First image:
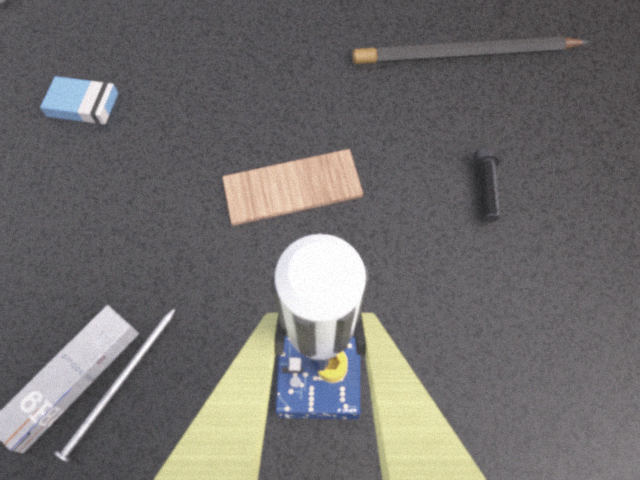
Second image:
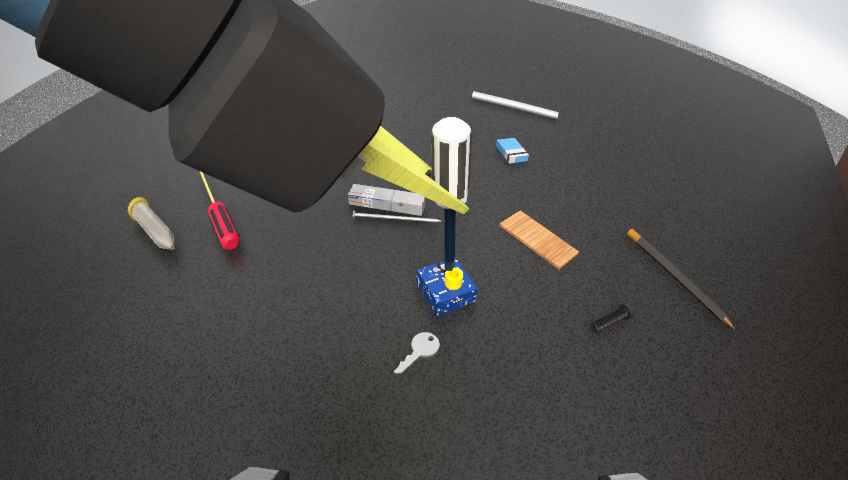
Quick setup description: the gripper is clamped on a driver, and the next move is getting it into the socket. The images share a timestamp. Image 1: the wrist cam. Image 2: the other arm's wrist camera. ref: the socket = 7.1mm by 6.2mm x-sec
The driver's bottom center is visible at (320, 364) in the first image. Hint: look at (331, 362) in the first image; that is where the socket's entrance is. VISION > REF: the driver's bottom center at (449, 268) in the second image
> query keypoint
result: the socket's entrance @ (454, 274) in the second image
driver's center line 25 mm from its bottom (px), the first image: (320, 352)
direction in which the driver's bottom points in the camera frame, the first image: [0.00, 0.36, 0.93]
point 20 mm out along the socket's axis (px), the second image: (456, 253)
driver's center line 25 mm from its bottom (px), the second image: (449, 243)
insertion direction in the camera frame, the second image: [-0.05, 0.72, 0.69]
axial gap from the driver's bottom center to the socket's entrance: 3 mm
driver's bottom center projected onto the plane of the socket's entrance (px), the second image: (449, 270)
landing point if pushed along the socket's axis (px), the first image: (320, 365)

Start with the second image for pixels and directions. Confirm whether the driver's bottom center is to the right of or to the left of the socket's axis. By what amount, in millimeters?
left, 4 mm

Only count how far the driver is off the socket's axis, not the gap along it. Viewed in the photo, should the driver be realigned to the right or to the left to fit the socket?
Right

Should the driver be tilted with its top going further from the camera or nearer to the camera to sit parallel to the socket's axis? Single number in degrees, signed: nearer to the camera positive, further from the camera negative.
-4

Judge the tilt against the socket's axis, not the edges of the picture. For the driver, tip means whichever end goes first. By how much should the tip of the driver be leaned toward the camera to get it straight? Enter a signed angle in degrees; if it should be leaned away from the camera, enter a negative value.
4°

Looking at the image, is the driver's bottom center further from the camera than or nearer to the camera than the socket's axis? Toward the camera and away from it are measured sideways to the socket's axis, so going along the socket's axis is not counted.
further

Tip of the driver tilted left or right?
Right
